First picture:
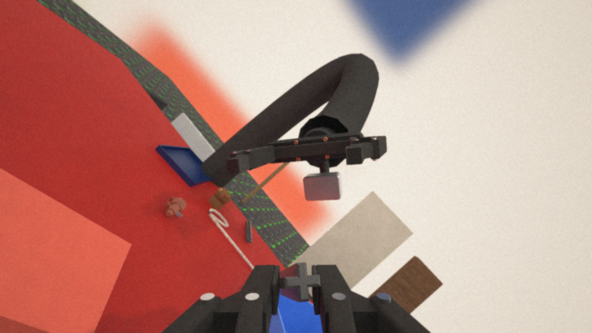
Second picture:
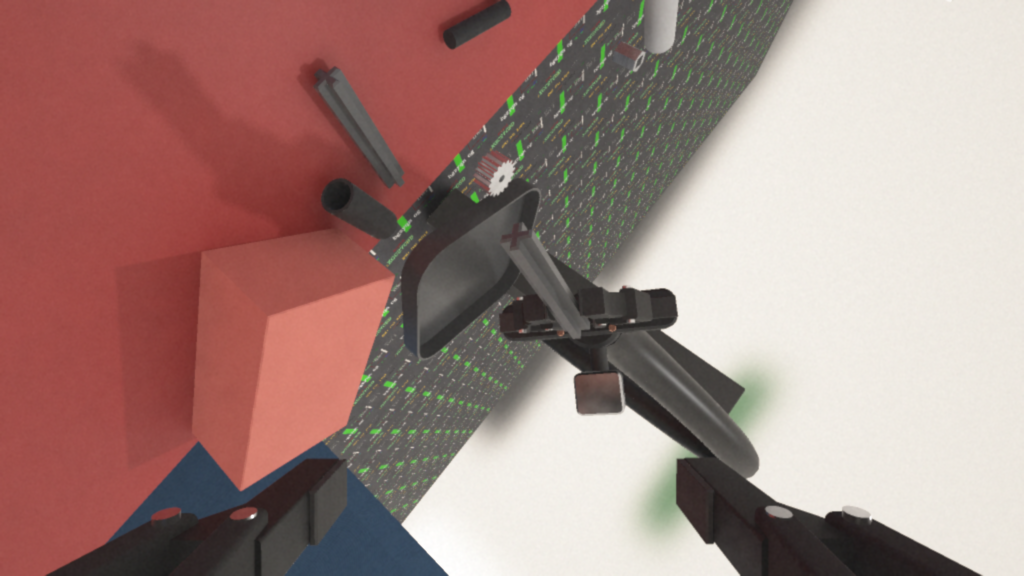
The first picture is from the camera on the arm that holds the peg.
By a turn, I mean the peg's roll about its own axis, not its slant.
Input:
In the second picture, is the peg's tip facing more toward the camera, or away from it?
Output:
toward
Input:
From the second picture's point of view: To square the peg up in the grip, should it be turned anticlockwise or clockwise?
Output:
anticlockwise
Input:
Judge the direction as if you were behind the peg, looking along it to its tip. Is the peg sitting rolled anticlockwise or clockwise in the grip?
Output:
anticlockwise
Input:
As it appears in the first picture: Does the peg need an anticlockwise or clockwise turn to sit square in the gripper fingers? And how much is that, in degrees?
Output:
clockwise, 4 degrees
